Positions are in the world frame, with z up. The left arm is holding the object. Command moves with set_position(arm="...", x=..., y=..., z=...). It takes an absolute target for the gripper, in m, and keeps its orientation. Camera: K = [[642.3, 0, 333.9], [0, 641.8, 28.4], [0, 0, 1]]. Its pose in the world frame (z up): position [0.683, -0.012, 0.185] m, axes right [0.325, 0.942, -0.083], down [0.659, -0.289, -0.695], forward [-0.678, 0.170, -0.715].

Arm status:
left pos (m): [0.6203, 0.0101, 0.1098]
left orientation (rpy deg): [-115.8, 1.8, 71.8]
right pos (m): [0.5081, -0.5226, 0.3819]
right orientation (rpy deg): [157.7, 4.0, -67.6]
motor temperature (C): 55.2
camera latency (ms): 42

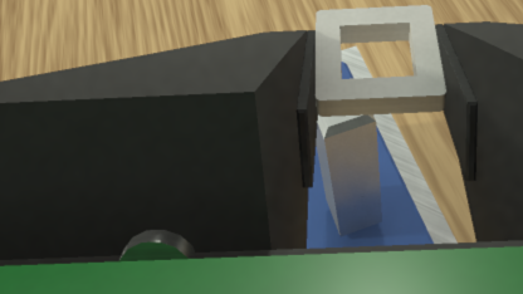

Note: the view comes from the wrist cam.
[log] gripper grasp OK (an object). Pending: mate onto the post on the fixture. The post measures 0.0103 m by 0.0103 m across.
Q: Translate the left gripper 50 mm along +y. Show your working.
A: Now at [0.6203, 0.0101, 0.1098]
Move by [0.0000, 0.0500, 0.0000]
x: 0.6203 + 0.0000 = 0.6203
y: 0.0101 + 0.0500 = 0.0601
z: 0.1098 + 0.0000 = 0.1098
Final answer: set_position(arm="left", x=0.6203, y=0.0601, z=0.1098)
